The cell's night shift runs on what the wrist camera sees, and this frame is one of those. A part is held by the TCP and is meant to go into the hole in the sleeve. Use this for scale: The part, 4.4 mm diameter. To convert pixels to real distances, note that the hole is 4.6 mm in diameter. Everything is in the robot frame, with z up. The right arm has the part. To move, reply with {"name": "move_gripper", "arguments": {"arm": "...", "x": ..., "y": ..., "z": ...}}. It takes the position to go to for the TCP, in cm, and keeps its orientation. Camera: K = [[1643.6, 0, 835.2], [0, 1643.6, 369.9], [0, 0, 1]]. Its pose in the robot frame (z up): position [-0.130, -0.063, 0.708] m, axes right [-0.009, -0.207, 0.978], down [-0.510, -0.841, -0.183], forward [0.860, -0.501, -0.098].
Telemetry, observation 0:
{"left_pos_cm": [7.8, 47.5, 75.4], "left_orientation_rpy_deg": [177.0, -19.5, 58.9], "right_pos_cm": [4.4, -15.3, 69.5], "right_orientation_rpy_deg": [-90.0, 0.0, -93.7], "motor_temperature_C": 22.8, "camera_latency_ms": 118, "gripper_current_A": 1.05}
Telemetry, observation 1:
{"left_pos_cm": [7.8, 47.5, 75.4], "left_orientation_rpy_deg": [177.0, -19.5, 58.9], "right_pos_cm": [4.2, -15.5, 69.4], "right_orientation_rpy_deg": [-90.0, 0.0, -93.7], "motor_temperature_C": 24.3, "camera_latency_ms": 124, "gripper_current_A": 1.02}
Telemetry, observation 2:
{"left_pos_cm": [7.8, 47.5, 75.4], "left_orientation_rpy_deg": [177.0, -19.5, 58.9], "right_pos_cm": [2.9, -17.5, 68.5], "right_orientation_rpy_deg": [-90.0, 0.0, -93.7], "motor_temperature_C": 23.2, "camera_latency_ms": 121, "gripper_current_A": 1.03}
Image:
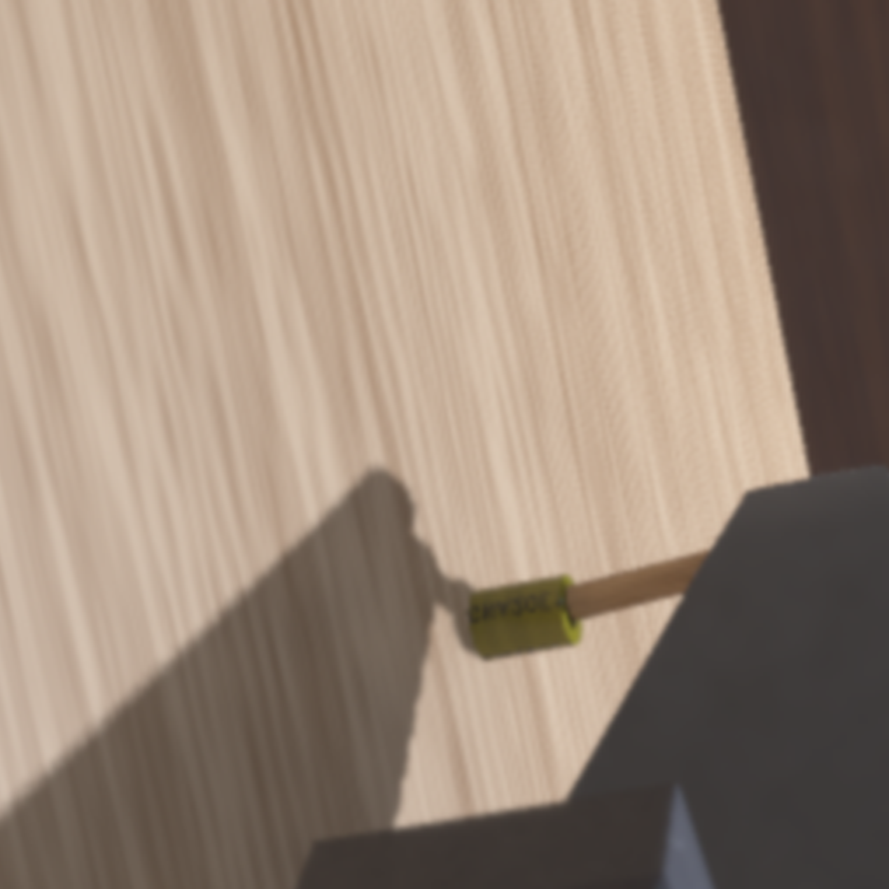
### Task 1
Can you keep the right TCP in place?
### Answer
{"name": "move_gripper", "arguments": {"arm": "right", "x": 2.9, "y": -17.5, "z": 68.5}}
